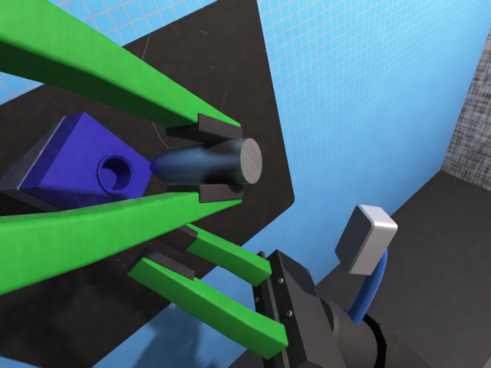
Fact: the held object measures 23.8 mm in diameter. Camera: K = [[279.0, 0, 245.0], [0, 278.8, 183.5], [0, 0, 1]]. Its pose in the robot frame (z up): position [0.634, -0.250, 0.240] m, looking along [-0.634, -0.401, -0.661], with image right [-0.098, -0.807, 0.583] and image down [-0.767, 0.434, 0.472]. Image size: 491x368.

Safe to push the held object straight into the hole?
Not yet. Move the held object 0.20 cm down in the image and 0.93 cm farther from the camera. Then guide it straight in.
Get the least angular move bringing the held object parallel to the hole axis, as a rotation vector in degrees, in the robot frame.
[1, 1, 1]
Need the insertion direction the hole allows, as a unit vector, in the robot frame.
[-0.26, 0.52, -0.81]
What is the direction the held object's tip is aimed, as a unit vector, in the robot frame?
[-0.24, 0.51, -0.83]
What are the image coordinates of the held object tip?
[155, 167]
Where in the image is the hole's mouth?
[118, 173]
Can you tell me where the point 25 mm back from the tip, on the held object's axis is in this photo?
[184, 165]
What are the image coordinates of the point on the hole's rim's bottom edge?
[120, 190]
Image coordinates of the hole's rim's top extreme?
[116, 157]
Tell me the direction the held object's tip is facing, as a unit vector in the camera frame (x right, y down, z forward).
[-0.87, 0.02, 0.49]
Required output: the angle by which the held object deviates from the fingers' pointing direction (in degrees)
90
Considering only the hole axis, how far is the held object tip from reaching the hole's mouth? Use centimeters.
5.06 cm
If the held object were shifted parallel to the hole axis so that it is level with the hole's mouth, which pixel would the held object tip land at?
[107, 172]
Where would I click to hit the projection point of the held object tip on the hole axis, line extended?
[166, 169]
